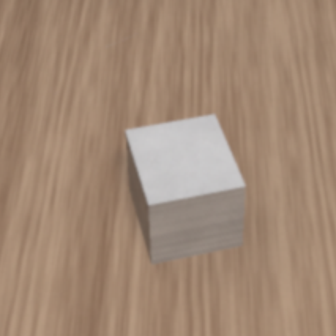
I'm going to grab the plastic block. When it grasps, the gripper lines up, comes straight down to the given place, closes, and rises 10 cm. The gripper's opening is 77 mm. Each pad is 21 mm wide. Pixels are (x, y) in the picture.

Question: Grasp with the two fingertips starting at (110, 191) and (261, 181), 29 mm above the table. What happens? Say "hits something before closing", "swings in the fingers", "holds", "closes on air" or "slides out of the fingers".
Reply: holds
